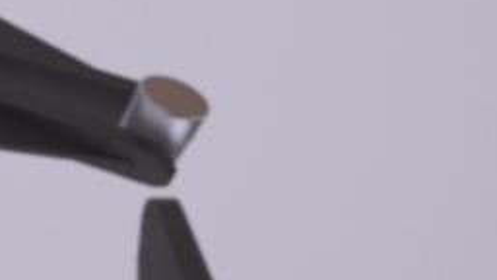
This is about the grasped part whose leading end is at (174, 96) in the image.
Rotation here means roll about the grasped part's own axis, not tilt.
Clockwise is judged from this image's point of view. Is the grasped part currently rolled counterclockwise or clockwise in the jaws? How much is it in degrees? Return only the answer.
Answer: counterclockwise, 4°
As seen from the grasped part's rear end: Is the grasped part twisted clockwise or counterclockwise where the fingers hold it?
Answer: clockwise
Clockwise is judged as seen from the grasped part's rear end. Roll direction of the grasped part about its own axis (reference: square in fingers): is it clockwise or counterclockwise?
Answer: clockwise
